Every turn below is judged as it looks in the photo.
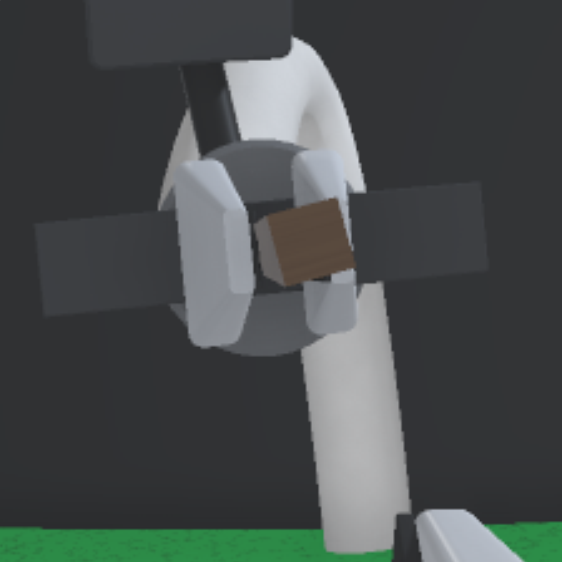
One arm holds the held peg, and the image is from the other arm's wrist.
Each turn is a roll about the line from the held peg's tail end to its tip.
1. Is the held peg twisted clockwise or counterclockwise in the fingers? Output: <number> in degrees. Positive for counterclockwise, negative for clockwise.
+10
